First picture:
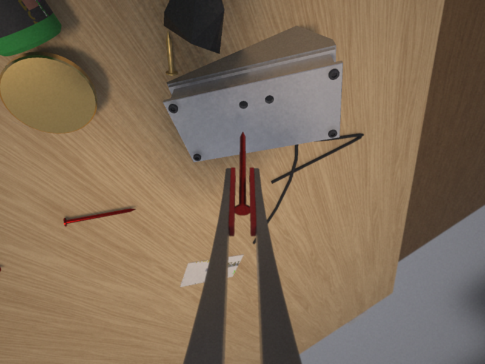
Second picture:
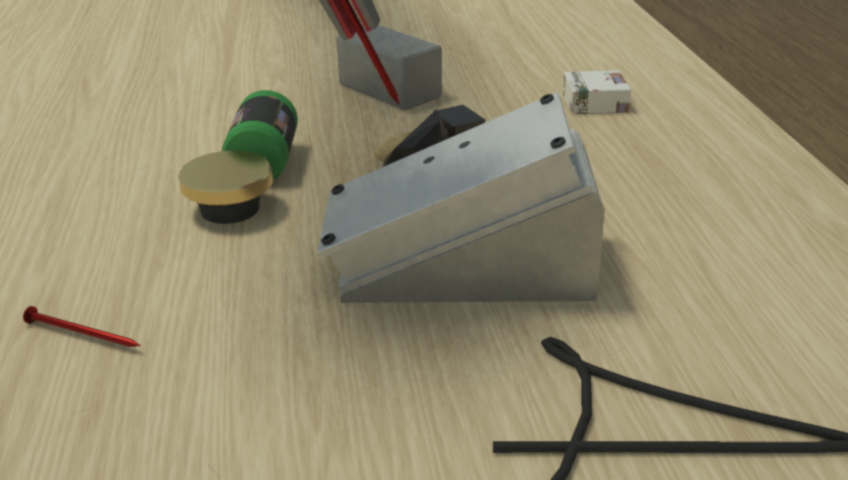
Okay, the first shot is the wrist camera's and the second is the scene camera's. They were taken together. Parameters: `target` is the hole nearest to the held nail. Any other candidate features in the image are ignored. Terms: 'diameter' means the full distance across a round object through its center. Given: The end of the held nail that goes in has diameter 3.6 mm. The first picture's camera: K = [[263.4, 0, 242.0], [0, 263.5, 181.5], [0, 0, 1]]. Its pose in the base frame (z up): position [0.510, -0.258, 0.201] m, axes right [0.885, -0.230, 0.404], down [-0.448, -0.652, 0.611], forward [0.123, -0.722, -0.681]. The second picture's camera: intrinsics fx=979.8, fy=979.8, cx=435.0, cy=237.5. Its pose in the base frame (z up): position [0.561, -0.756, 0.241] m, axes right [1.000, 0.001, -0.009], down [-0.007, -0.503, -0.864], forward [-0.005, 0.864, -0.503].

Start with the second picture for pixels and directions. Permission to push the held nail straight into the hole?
Yes. It's lined up and straight, so push it straight in.
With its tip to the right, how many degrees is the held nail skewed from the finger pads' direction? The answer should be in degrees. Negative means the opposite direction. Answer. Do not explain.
0
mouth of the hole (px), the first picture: (243, 104)
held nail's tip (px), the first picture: (242, 131)
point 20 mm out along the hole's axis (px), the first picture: (243, 122)
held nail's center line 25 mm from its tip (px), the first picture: (242, 160)
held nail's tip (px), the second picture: (399, 104)
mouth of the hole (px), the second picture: (428, 159)
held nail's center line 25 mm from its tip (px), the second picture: (373, 55)
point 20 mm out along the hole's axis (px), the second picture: (409, 123)
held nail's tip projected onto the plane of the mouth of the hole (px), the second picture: (428, 160)
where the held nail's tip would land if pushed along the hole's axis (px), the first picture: (243, 104)
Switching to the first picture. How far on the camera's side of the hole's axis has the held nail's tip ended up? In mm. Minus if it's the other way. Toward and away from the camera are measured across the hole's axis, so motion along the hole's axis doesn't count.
0.0
